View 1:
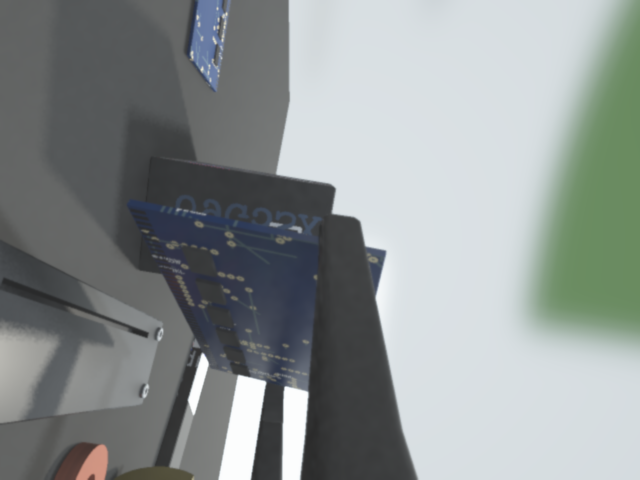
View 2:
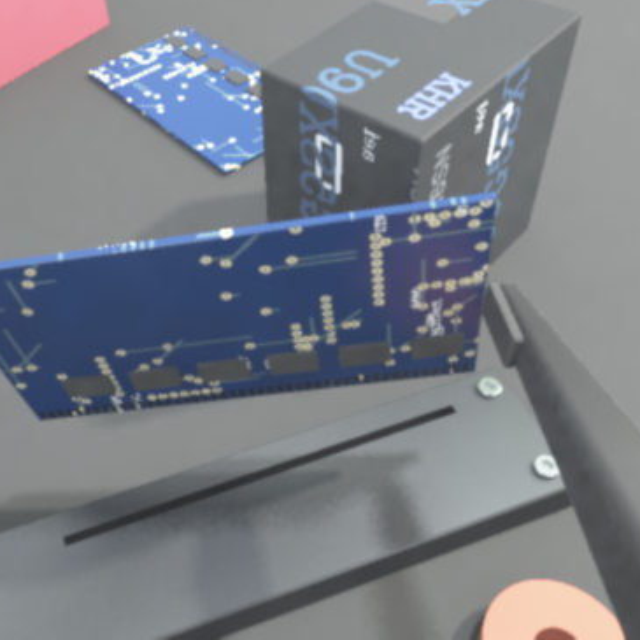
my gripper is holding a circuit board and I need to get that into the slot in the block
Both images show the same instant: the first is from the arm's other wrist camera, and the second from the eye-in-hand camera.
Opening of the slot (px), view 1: (100, 318)
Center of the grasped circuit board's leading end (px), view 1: (181, 308)
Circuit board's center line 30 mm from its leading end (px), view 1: (280, 330)
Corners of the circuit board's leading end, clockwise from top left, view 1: (132, 206), (210, 362), (209, 366), (129, 212)
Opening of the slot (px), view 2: (267, 472)
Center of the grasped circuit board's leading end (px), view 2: (249, 394)
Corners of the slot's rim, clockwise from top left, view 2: (70, 534), (445, 406), (450, 414), (72, 544)
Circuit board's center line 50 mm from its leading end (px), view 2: (203, 250)
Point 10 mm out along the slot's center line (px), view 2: (266, 448)
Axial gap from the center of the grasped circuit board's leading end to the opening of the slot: 21.9 mm
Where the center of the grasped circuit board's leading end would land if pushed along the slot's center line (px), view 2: (254, 449)
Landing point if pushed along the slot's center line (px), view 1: (106, 296)

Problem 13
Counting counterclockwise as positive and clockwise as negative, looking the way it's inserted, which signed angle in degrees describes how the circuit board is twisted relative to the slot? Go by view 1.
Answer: -17.3°

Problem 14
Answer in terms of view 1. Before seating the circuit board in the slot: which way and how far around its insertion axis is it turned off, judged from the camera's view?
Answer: clockwise 17.3°

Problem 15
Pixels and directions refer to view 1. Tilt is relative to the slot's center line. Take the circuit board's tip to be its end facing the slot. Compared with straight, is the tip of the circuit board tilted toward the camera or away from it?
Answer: The tip is tilted 8.2° away from the camera.

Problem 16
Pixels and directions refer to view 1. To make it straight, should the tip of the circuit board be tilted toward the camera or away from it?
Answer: The tip should be tilted 8.2° toward the camera.

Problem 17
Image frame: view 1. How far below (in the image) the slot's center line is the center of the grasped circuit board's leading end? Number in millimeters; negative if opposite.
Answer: -6.5

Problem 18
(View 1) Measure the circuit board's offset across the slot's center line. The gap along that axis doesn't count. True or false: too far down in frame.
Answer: False

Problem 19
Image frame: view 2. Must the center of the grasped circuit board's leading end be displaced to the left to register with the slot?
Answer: No

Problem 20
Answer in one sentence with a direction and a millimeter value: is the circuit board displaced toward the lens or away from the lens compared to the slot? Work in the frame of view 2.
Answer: It is displaced 5.9 mm away from the lens.

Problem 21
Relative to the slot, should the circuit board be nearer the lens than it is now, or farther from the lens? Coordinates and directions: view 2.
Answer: Nearer
